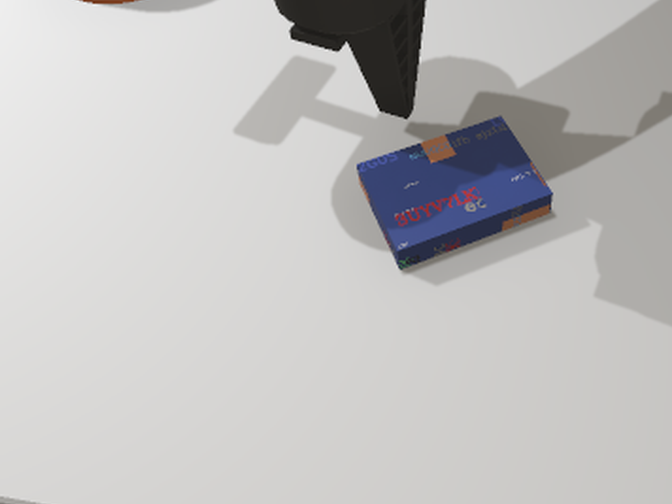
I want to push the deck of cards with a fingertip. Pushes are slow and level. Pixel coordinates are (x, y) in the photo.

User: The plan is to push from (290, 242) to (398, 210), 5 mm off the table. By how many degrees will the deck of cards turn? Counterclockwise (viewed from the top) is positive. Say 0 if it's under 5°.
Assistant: 0
